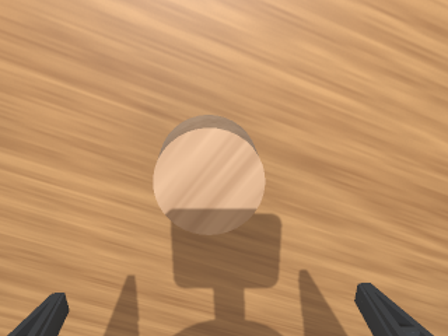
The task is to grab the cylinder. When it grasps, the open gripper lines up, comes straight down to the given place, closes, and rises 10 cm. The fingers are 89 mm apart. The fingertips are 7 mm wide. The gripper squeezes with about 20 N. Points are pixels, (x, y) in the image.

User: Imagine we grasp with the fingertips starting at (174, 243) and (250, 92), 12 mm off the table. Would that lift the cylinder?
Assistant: Yes
